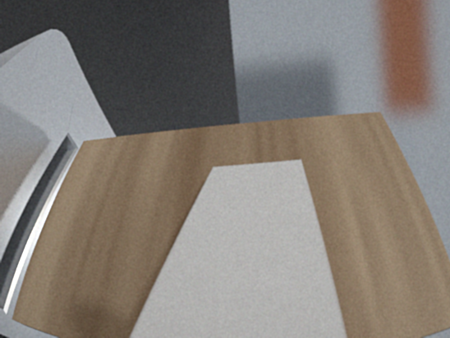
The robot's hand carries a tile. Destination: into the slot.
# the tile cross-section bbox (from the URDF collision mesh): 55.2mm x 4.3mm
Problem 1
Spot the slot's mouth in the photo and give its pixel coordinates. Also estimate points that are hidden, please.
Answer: [33, 212]
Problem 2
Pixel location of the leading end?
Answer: [50, 220]
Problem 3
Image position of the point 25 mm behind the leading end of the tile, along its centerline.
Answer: [130, 223]
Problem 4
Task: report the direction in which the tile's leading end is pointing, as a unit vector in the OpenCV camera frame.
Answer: [-1.00, 0.09, 0.03]
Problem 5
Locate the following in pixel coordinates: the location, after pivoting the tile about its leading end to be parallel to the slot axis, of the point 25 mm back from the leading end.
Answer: [127, 225]
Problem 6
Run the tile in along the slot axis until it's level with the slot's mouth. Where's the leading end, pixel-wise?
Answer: [30, 218]
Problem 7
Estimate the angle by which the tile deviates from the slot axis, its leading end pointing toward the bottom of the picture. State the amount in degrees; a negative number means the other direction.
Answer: 1
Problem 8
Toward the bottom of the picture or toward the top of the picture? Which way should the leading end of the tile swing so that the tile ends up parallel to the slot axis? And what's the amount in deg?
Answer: 1° up
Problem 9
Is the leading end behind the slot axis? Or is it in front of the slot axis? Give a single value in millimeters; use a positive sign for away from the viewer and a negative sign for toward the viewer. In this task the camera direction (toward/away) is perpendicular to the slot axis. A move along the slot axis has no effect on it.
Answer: -1
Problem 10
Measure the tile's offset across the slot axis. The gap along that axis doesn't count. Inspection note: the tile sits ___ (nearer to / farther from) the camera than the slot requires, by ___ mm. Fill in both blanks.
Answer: Nearer to, 1 mm
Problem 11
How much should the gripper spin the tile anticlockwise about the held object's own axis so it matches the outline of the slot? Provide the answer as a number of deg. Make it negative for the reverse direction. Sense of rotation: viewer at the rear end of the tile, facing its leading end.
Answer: 0
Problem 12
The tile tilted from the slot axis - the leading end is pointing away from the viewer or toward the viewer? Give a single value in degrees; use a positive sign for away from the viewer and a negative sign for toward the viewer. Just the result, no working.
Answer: -3
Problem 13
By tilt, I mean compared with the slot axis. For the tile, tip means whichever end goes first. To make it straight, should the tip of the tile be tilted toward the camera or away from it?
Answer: The tip should be tilted 3° away from the camera.
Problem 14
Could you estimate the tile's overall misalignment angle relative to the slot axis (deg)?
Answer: 3
